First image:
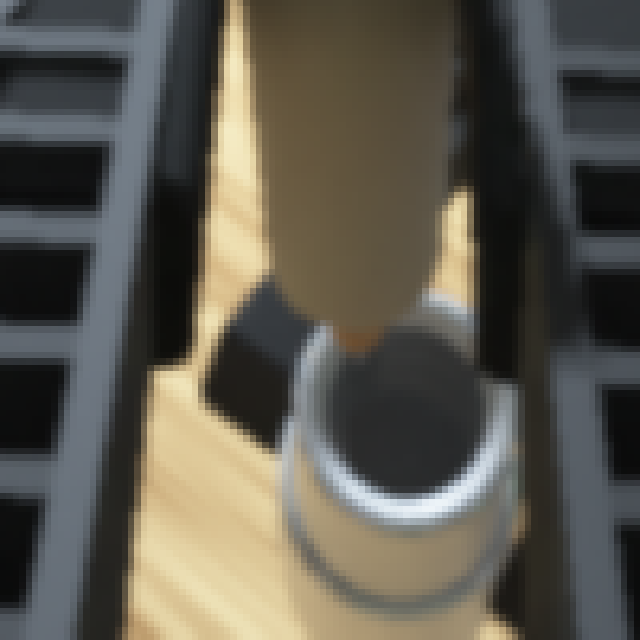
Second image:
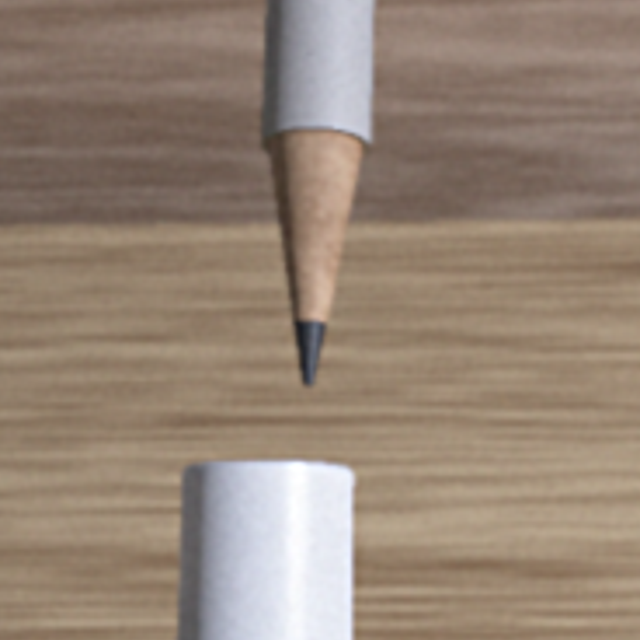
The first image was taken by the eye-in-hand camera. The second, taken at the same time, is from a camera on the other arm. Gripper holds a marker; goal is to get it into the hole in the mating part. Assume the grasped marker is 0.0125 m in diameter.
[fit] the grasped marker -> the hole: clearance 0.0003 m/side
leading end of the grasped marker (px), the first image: (357, 352)
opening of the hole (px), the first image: (407, 407)
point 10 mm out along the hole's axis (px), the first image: (411, 370)
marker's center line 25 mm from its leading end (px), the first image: (354, 246)
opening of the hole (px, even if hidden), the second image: (267, 468)
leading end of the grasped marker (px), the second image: (308, 385)
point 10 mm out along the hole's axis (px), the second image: (268, 375)
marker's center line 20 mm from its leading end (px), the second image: (313, 208)
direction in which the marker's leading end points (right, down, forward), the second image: [-0.04, 0.97, -0.22]
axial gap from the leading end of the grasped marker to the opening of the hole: 9 mm
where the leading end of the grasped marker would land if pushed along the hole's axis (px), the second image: (306, 470)
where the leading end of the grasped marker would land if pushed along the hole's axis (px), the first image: (355, 386)
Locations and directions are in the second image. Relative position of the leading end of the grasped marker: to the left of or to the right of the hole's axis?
right
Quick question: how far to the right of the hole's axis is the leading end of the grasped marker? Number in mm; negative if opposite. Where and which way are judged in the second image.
4
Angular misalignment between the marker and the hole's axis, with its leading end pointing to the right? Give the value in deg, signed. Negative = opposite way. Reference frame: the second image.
-1
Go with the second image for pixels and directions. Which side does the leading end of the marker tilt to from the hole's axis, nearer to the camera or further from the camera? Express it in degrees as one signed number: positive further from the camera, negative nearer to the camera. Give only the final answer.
-1
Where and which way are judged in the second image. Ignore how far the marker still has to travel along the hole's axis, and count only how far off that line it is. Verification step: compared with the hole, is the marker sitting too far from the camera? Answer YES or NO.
YES
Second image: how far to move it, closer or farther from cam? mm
closer, 1 mm
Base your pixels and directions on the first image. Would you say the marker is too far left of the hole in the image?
Yes
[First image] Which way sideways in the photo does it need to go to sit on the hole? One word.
right
